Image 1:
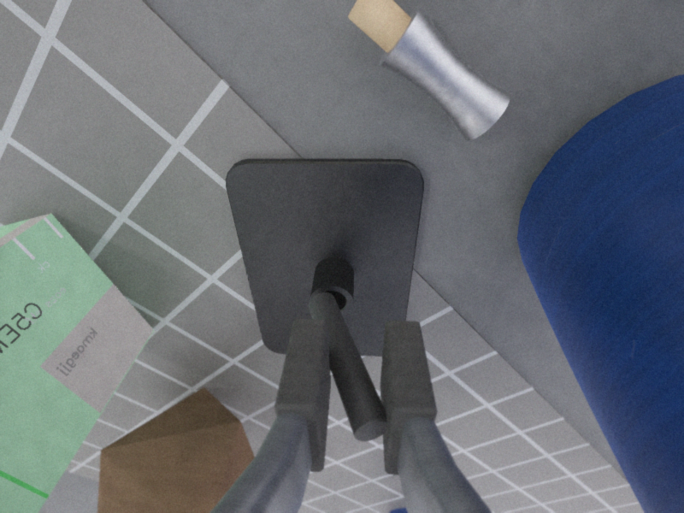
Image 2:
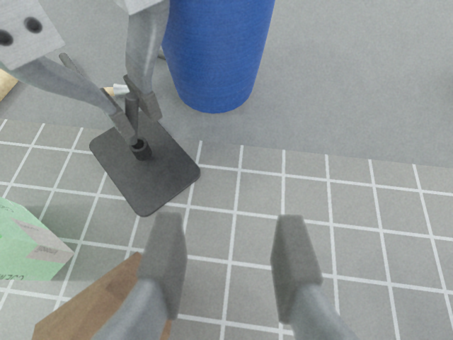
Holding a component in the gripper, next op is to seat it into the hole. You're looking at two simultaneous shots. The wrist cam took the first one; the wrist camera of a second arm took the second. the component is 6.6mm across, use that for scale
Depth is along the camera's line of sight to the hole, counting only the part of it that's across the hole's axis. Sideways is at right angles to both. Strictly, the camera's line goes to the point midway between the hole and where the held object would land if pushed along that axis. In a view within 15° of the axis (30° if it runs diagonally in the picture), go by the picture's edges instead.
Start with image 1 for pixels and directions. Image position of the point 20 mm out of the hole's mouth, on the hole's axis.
(324, 371)
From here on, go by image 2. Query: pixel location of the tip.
(131, 141)
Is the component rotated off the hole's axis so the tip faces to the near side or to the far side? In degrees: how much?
1° to the near side
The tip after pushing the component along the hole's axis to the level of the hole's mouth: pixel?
(132, 143)
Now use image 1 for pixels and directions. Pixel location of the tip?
(321, 301)
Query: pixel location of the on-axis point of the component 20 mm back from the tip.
(348, 370)
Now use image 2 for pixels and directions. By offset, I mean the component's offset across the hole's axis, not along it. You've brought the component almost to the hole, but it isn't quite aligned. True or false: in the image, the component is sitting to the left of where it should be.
True
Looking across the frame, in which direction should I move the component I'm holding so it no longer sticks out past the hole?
To the right.
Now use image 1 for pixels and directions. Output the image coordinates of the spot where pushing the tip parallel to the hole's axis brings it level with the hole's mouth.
(322, 295)
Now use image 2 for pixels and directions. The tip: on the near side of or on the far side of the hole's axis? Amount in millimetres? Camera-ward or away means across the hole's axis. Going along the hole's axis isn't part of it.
2 mm to the far side
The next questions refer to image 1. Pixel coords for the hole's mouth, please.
(331, 302)
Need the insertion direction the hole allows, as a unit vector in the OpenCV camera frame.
[0.04, -0.60, 0.80]
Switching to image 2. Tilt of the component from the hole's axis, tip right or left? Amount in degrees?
21° left
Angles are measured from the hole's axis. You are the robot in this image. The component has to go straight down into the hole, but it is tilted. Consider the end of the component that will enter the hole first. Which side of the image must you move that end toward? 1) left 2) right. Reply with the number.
2
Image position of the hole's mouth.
(137, 143)
